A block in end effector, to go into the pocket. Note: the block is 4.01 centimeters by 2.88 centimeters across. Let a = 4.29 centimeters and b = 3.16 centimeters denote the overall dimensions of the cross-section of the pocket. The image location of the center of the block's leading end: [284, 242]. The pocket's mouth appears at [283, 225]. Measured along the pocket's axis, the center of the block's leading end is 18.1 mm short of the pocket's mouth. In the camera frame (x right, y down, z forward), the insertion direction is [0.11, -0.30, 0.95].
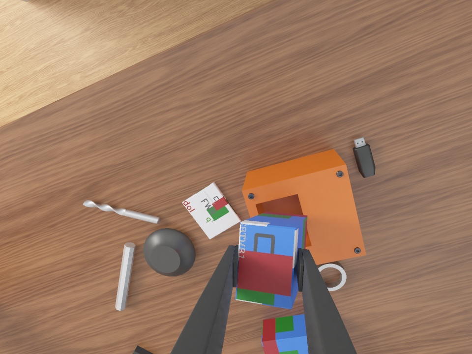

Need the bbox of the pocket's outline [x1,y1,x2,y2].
[255, 193, 311, 254]

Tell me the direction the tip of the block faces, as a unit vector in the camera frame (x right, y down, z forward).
[0.28, 0.02, 0.96]

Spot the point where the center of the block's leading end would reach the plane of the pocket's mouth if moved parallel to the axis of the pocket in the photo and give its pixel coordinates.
[284, 230]

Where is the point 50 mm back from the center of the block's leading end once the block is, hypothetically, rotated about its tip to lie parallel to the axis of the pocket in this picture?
[287, 285]

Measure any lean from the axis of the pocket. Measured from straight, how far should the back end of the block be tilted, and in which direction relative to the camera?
18.8°, away from the camera

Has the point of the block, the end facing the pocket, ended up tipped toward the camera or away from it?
Away from it

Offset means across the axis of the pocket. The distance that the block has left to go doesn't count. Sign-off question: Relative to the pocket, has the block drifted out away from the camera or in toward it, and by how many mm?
Out away from the camera, 4.4 mm

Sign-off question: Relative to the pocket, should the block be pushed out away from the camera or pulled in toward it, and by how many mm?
In toward the camera, 4.4 mm

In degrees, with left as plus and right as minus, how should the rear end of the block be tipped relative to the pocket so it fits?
-8.9°

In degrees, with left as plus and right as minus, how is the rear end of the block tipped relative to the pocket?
+8.9°

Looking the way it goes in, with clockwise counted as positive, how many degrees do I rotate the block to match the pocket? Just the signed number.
-17.1

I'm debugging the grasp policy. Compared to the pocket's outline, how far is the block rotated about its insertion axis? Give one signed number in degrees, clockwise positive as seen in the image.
17.1°

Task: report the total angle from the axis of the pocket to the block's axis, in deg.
20.7°
